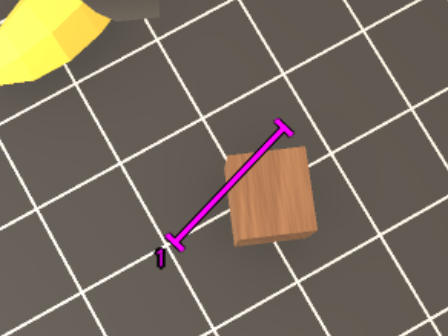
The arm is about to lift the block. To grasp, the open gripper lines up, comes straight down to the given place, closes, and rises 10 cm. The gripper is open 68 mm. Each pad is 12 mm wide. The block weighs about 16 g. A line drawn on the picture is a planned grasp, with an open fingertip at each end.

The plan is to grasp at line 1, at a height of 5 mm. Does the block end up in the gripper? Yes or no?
No
